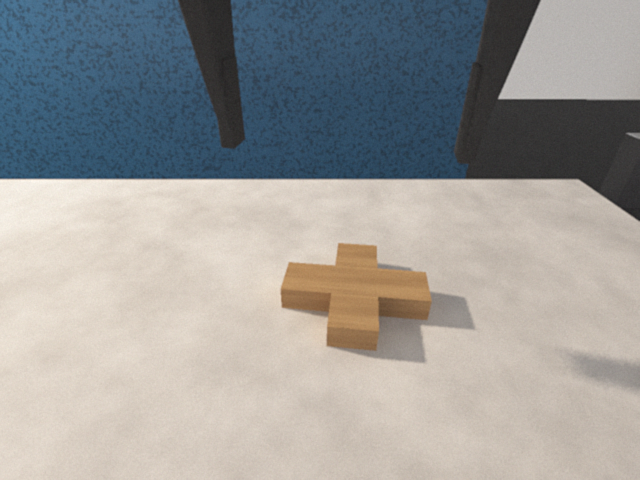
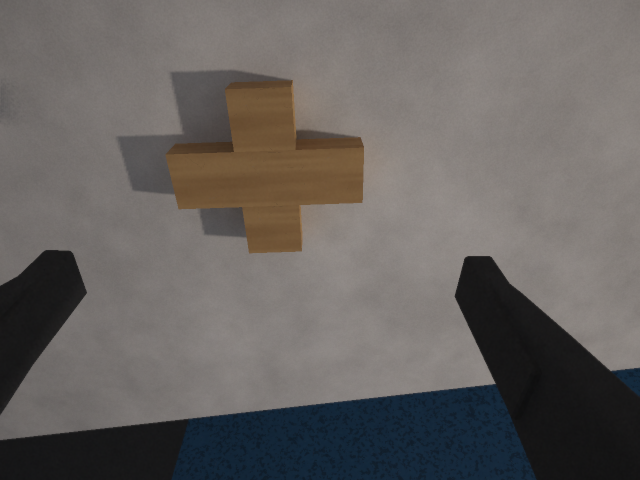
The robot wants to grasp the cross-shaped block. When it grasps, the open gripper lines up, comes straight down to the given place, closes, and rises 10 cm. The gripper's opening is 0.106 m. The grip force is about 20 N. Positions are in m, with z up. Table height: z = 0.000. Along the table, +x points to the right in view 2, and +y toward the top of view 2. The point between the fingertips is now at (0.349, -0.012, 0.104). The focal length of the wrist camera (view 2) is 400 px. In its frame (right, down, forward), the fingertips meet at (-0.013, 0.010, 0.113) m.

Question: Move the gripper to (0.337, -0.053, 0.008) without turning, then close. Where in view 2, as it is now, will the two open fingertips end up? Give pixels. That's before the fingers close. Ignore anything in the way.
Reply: (169, 227) and (366, 230)

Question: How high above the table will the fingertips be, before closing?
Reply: 0.008 m

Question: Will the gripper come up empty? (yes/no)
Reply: no

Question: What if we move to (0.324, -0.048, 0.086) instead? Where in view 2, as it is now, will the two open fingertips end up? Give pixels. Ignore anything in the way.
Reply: (65, 324) and (357, 327)

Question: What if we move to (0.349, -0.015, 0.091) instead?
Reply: (104, 257) and (444, 262)

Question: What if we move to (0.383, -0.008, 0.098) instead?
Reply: (203, 247) and (567, 252)

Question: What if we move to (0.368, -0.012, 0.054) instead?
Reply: (193, 195) and (467, 200)
